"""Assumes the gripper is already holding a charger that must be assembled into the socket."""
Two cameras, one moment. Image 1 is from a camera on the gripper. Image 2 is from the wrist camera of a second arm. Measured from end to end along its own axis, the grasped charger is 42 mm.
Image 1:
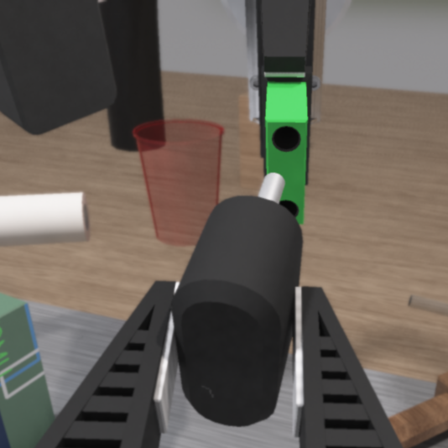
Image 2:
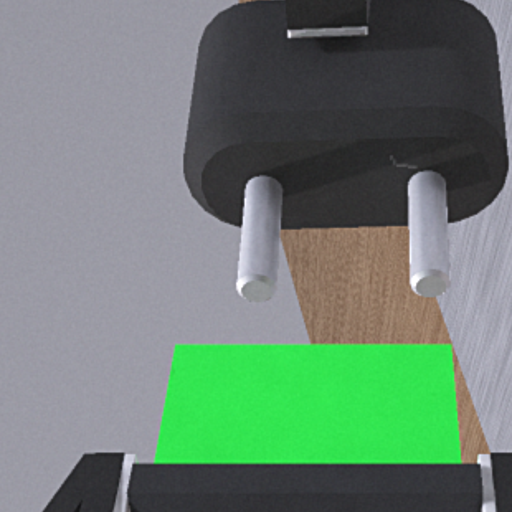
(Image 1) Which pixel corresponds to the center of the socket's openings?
(286, 176)
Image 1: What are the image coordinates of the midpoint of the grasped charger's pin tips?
(273, 217)
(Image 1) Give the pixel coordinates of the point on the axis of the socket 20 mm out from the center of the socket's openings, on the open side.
(285, 232)
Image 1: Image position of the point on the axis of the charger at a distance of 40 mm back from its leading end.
(227, 360)
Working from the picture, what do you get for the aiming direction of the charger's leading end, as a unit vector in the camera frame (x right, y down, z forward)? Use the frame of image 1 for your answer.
[0.18, -0.71, 0.68]
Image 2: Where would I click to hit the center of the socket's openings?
(314, 374)
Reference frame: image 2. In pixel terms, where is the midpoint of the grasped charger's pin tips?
(343, 289)
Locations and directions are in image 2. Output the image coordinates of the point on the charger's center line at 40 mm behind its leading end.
(347, 60)
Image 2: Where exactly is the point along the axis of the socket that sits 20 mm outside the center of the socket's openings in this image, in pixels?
(319, 262)
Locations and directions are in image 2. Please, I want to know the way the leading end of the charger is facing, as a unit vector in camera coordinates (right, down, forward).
[-0.01, 0.82, -0.57]
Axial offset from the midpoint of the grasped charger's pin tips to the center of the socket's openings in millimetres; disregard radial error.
11.2 mm
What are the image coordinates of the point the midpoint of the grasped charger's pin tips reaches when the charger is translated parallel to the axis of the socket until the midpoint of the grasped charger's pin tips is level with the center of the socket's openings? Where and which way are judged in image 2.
(342, 354)
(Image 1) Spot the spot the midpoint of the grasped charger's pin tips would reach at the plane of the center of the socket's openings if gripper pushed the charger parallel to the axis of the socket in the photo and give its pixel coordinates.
(274, 187)
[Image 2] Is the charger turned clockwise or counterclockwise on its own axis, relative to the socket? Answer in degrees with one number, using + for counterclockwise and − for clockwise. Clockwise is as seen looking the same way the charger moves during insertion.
-2
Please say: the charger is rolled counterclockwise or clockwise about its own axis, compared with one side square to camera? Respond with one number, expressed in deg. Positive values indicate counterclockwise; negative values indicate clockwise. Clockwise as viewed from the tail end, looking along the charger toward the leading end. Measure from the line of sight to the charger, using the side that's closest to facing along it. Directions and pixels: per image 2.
-4
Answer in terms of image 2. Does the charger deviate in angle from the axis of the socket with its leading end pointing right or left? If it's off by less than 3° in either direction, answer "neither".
neither
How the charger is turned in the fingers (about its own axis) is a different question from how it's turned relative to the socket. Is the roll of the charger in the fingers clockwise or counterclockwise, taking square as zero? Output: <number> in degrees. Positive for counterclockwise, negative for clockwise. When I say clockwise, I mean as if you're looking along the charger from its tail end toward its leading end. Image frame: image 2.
0
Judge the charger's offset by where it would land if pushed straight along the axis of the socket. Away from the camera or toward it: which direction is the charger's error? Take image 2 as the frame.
Toward the camera.
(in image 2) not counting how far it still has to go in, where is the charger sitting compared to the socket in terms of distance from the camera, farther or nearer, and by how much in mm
nearer, 2.8 mm
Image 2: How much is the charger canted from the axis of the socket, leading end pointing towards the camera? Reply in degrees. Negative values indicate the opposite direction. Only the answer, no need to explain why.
-10
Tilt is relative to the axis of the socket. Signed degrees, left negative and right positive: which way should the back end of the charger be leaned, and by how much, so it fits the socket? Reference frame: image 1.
+10°
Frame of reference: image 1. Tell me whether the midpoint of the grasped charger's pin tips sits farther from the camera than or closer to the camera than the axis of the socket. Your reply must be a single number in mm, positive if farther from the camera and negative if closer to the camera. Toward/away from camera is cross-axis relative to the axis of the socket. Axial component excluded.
+2.9
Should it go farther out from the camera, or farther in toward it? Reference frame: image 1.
Farther in toward the camera, 2.9 mm.
